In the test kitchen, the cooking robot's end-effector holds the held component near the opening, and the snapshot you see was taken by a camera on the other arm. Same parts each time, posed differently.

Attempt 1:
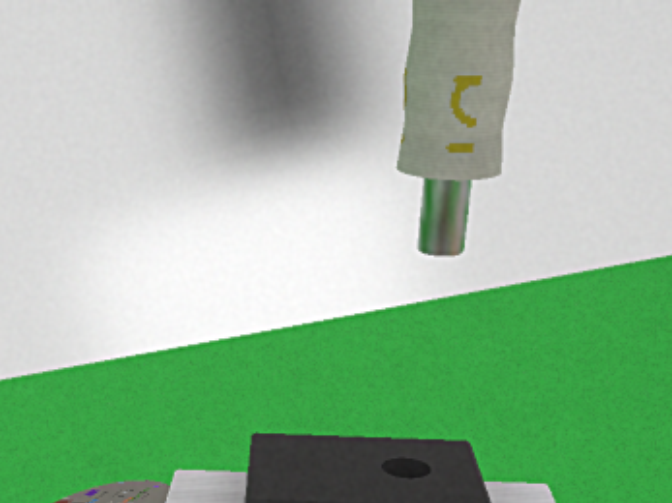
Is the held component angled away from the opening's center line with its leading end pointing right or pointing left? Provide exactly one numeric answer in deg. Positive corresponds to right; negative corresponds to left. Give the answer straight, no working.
0
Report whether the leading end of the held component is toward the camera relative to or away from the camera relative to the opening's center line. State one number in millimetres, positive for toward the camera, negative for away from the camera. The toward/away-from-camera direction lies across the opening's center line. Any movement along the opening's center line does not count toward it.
-2.1
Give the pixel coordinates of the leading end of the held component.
(440, 250)
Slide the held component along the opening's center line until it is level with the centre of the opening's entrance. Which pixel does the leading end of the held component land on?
(419, 461)
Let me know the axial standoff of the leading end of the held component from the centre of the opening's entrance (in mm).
25.9 mm

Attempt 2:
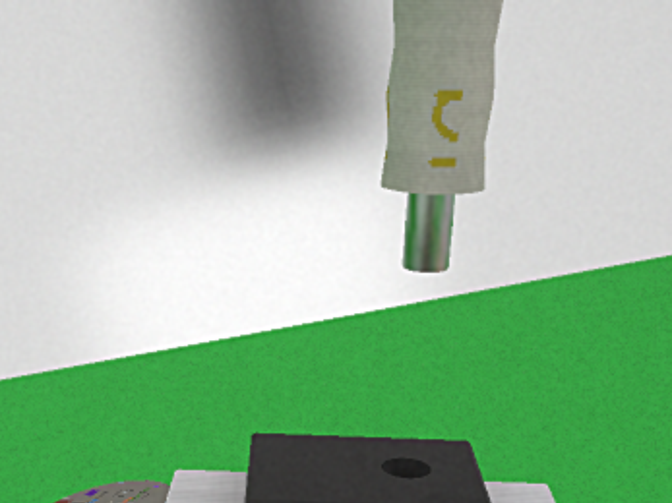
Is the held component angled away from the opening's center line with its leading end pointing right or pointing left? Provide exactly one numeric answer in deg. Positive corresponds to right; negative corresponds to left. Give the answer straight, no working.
0
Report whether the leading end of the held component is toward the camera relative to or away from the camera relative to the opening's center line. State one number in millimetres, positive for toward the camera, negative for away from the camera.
-1.3
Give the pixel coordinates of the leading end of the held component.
(425, 268)
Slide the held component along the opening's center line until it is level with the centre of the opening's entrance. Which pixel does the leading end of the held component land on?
(407, 463)
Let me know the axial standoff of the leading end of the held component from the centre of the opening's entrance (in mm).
24.0 mm
